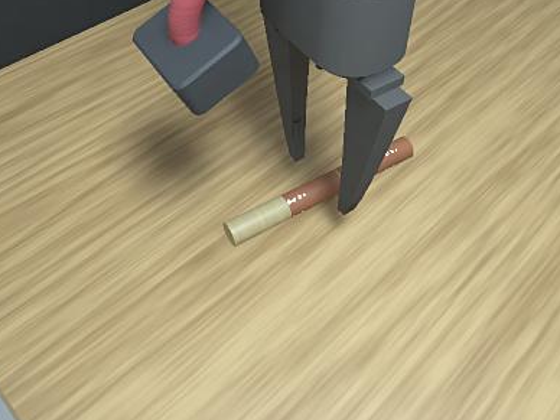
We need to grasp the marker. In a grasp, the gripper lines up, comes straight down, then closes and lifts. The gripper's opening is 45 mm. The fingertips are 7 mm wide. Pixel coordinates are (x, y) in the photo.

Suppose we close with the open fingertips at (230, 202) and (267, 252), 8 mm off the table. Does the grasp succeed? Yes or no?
Yes
